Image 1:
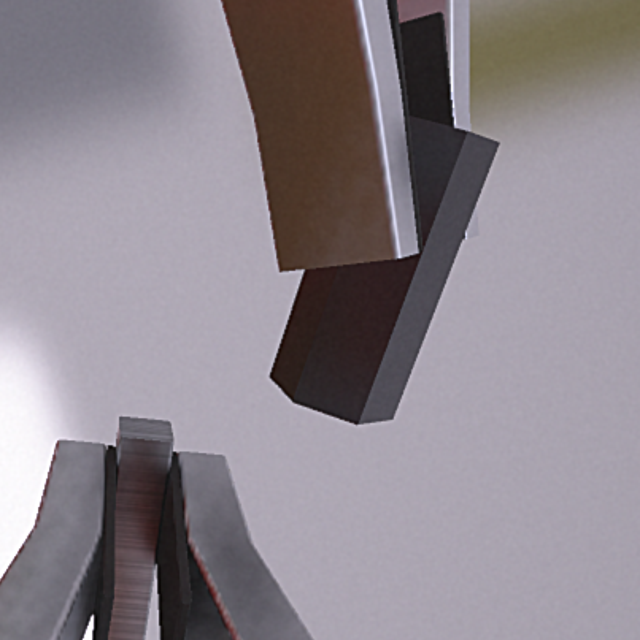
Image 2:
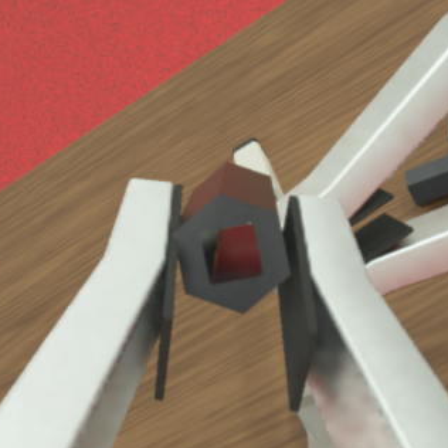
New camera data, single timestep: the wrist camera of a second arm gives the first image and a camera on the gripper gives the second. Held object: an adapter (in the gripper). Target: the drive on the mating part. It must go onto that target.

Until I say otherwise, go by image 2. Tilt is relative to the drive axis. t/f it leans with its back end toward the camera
true
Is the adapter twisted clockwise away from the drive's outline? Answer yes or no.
Yes
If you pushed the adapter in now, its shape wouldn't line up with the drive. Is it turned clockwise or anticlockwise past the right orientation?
It's turned clockwise past it.
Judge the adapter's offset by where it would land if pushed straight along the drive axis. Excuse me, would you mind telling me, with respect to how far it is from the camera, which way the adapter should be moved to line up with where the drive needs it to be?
Farther from the camera
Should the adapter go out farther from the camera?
Yes
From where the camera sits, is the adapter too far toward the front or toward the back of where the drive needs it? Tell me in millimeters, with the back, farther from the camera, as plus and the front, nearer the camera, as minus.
-30.3 mm
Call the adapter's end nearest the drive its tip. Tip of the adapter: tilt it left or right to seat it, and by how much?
Left by 2°
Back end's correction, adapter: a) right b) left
a
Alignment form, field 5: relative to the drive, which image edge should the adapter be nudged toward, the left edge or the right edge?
Right edge
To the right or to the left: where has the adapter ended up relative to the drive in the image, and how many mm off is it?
To the left, 8.8 mm
